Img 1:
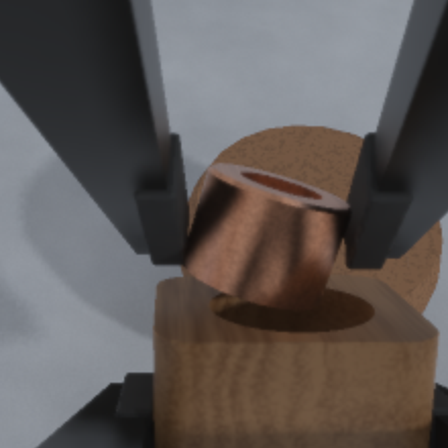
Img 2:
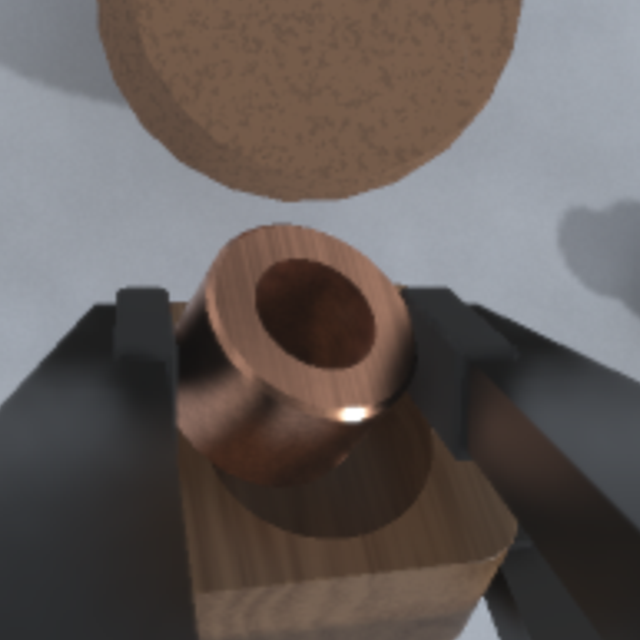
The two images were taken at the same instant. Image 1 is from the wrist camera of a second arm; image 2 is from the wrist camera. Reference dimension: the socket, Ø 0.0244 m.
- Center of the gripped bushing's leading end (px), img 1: [250, 279]
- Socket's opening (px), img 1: [290, 305]
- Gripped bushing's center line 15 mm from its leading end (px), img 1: [281, 185]
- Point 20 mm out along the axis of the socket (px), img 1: [295, 171]
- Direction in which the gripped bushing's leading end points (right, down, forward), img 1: [-0.26, 0.92, 0.30]
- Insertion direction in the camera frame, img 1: [0.01, 0.97, 0.25]
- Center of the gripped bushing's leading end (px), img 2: [260, 388]
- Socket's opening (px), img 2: [316, 428]
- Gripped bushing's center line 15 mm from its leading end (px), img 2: [315, 312]
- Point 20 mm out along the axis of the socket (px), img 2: [341, 320]
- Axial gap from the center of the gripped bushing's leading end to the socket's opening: 3 mm
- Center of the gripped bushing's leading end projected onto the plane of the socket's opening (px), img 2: [257, 403]
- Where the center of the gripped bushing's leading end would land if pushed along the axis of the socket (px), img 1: [250, 299]

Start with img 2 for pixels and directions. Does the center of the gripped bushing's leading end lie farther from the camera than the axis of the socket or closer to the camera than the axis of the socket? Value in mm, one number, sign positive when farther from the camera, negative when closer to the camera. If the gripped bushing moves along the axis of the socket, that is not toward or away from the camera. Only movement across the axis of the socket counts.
1

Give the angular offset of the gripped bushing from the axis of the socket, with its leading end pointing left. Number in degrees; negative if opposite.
16
